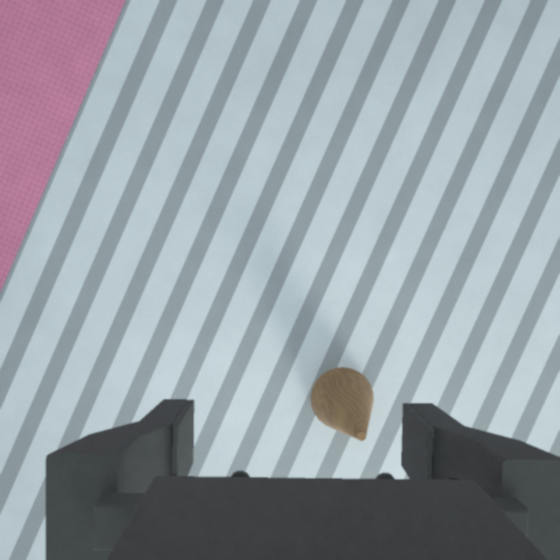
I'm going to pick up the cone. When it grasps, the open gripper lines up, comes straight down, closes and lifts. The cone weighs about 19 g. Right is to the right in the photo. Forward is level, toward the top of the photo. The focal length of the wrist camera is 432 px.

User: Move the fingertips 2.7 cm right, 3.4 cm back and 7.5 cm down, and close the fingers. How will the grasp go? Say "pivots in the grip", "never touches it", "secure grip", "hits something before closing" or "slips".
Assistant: secure grip
